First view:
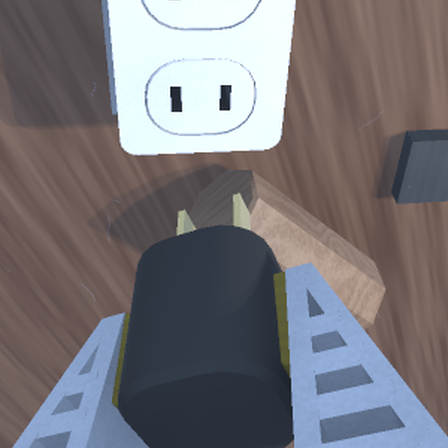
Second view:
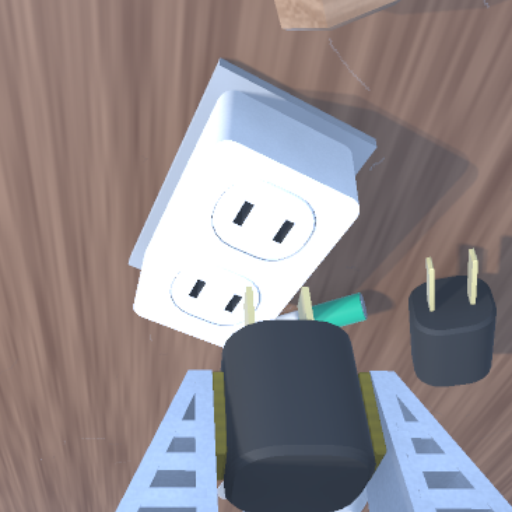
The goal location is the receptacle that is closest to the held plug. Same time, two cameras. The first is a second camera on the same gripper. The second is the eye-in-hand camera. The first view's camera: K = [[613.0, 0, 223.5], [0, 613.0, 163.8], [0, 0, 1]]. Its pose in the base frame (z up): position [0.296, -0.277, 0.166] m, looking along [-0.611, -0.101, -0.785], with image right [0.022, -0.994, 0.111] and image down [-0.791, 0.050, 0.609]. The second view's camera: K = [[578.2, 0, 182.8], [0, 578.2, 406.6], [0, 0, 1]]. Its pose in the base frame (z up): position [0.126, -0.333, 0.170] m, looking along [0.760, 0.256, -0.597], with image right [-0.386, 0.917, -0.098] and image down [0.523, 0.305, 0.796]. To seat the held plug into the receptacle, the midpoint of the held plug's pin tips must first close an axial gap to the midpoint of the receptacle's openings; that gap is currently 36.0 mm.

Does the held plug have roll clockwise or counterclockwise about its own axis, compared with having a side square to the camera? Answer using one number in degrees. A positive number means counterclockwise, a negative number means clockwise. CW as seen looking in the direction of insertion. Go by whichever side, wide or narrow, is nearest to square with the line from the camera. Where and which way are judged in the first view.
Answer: 22
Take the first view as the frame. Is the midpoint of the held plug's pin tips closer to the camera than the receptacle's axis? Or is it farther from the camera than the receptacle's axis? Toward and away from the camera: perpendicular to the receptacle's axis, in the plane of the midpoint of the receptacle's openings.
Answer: Farther
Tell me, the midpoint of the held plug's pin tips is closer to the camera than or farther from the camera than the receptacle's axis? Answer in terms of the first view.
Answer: Farther
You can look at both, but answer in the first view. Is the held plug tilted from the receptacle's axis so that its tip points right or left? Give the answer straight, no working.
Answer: Right
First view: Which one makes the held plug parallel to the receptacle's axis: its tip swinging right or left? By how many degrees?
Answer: 6° left
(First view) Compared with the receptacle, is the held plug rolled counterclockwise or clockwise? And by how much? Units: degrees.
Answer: 23° counterclockwise
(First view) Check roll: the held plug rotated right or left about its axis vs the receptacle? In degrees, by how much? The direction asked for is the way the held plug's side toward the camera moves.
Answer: 23° left
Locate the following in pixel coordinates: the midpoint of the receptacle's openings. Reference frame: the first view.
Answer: (200, 98)
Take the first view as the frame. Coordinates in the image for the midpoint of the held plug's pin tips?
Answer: (214, 211)
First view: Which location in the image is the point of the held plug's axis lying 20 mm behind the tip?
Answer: (213, 280)
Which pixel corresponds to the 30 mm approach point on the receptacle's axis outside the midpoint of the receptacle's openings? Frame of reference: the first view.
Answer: (212, 170)
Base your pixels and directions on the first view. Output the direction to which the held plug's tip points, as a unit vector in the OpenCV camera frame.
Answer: [-0.01, -0.60, 0.80]
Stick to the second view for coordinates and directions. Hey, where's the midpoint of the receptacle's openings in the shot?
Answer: (263, 223)
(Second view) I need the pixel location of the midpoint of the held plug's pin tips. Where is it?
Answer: (275, 295)
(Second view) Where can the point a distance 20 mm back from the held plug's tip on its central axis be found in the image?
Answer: (283, 363)
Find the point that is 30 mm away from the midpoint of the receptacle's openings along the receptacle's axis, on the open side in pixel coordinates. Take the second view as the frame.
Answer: (261, 296)
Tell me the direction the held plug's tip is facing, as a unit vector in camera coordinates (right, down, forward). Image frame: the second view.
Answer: [0.01, -0.83, 0.56]
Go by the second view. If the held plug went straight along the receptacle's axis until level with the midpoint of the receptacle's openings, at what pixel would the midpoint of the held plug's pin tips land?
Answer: (275, 204)
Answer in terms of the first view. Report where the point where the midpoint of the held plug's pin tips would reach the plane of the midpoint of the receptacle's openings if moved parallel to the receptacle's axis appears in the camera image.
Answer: (200, 120)
